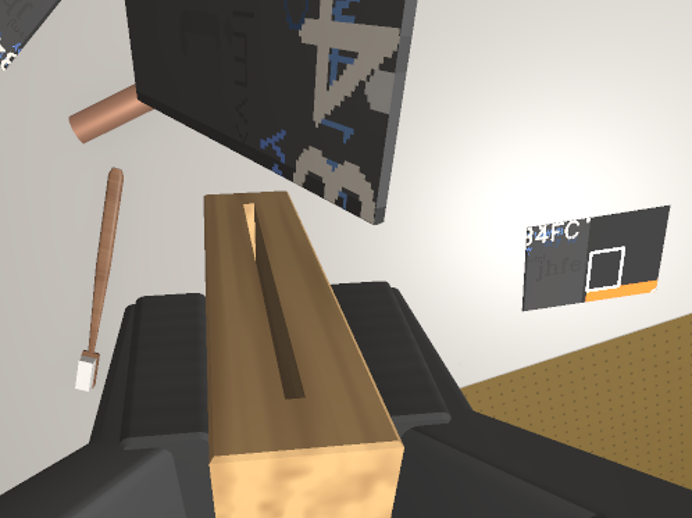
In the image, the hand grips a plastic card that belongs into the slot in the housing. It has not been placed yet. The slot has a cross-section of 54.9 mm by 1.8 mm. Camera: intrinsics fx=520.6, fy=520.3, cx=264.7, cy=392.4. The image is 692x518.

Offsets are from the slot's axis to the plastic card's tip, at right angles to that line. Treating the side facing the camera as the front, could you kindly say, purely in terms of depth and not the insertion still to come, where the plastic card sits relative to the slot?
In front of it
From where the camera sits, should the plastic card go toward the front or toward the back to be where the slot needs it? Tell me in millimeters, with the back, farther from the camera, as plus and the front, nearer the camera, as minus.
+3 mm
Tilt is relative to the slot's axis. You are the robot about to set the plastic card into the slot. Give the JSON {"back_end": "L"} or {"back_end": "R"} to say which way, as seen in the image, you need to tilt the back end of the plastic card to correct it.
{"back_end": "L"}
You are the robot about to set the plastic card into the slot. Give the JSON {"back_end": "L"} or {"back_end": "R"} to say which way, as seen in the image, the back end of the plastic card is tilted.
{"back_end": "R"}
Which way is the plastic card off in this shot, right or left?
It's off to the left.
